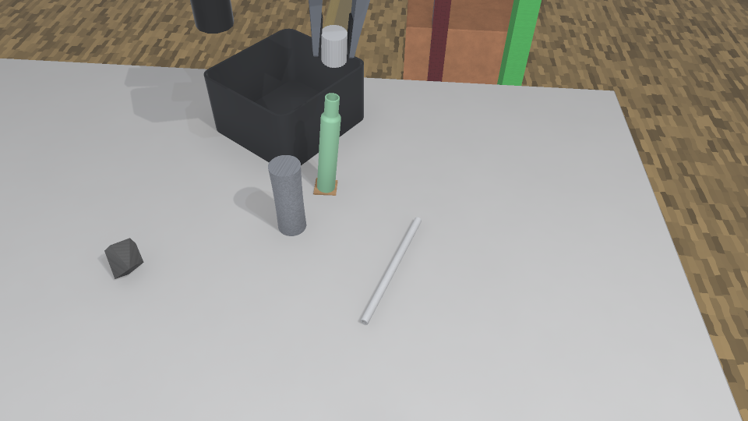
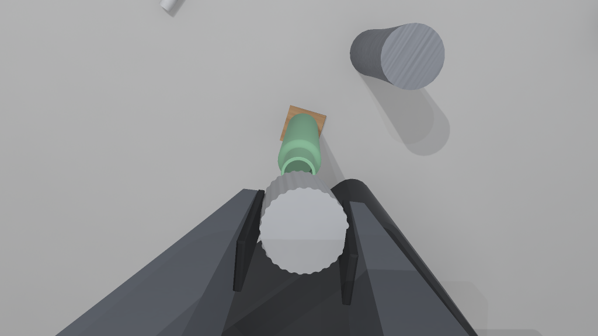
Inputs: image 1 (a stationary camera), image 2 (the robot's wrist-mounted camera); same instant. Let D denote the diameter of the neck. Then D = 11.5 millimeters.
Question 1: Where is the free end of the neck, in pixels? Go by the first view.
[332, 97]
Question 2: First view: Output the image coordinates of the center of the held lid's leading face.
[334, 59]
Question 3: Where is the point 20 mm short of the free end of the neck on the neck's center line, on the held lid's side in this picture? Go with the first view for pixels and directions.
[333, 75]
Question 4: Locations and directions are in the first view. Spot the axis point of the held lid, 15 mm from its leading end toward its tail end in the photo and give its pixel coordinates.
[334, 42]
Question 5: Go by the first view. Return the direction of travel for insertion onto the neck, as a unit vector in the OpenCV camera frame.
[-0.11, 0.69, 0.72]
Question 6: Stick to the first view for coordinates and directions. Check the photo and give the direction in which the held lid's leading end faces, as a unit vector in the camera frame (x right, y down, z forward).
[-0.06, 0.60, 0.80]
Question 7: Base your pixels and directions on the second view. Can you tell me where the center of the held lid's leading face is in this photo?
[297, 206]
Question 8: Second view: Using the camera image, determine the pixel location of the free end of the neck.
[298, 173]
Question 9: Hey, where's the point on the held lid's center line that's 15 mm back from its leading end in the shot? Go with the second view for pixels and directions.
[301, 221]
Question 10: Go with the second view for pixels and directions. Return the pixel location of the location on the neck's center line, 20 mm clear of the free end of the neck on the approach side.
[296, 191]
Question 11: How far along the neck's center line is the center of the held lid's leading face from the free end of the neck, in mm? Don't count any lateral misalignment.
33.5 mm
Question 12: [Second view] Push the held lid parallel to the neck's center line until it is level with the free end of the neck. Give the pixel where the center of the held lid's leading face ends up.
[300, 173]
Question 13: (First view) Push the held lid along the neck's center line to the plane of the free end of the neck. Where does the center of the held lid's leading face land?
[331, 97]
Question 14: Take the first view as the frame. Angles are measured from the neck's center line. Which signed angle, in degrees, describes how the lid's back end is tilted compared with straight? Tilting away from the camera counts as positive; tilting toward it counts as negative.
-7°
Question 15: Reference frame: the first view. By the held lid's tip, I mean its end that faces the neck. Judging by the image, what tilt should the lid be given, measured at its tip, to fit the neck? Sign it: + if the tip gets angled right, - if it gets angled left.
-3°
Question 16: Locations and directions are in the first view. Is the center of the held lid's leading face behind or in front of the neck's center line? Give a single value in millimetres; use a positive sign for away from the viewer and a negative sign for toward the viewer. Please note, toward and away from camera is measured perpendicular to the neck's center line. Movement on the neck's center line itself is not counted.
-0.3
